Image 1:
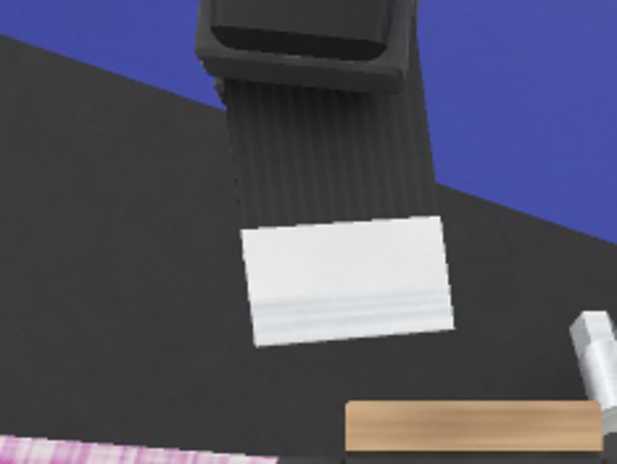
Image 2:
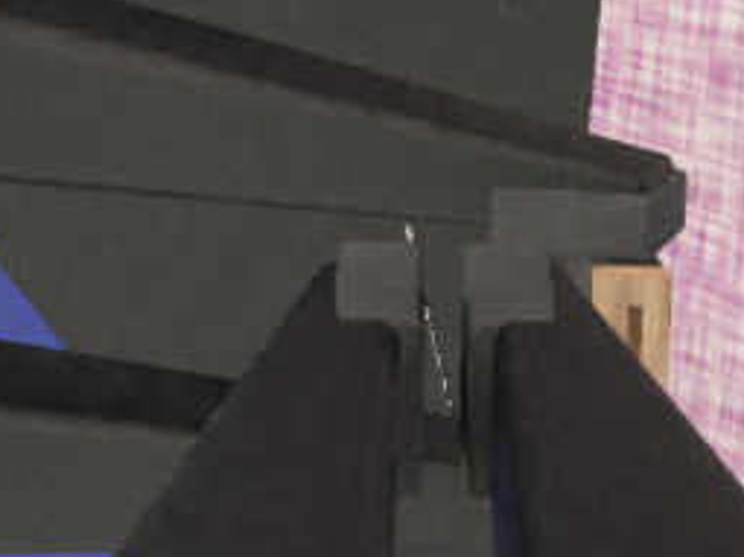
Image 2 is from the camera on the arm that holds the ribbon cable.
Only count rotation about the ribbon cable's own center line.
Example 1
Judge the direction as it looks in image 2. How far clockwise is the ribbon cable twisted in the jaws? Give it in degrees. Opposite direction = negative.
-15
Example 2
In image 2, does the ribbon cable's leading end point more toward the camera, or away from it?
Away
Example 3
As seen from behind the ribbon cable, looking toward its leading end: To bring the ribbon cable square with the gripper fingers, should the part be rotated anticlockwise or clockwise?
Clockwise
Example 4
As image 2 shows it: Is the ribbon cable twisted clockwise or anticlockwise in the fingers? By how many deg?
Anticlockwise, 15 deg
